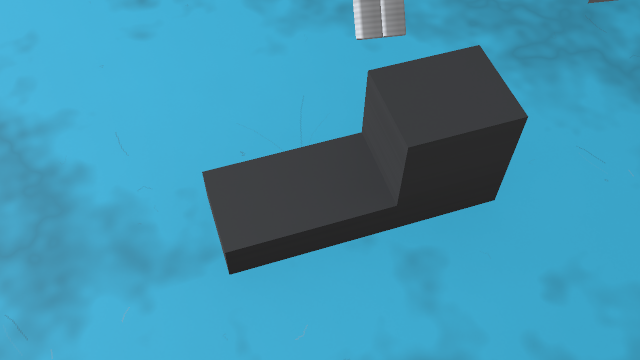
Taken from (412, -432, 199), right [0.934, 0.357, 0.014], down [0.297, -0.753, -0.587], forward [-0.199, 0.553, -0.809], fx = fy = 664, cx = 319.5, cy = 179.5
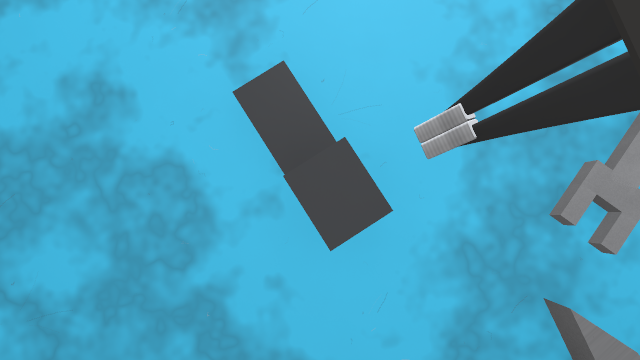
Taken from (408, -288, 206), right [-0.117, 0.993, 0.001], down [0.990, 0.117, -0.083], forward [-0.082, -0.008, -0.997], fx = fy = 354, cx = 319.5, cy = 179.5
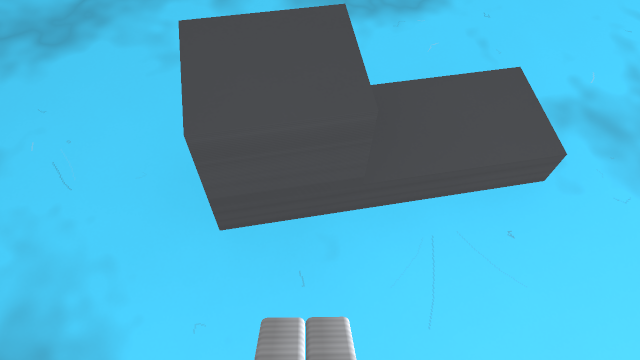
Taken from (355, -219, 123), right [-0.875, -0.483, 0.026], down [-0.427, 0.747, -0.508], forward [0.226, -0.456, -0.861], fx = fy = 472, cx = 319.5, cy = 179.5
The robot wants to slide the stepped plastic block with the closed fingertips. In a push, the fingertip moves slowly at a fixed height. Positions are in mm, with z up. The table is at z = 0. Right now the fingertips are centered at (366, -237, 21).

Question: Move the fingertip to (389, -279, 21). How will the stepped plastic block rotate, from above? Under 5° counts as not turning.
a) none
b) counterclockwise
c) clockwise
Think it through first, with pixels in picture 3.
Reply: The push goes from (305, 341) to (308, 151).
In picture 3, it goes mostly up.
The center of mass is at (335, 128). Projected to the push's height, it's at (336, 122).
The push's line passes left of the center of mass.
Pushing up, left of the center of mass, turns it clockwise.
Answer: c

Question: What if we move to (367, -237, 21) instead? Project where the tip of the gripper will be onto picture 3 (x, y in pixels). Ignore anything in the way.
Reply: (301, 338)

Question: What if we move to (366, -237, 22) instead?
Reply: (303, 338)
